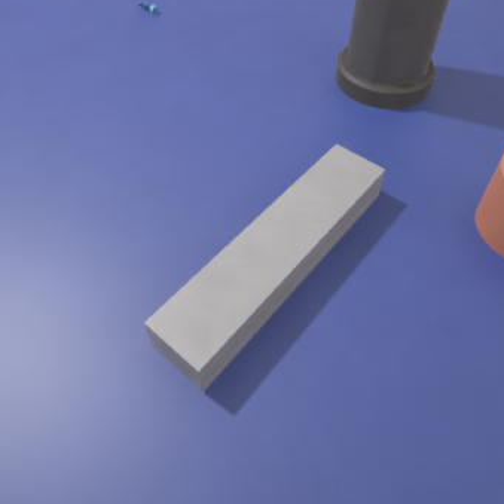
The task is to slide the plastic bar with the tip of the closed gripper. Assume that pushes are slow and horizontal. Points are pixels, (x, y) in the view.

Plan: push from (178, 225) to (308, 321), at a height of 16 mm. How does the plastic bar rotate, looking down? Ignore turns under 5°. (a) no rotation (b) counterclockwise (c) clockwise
b
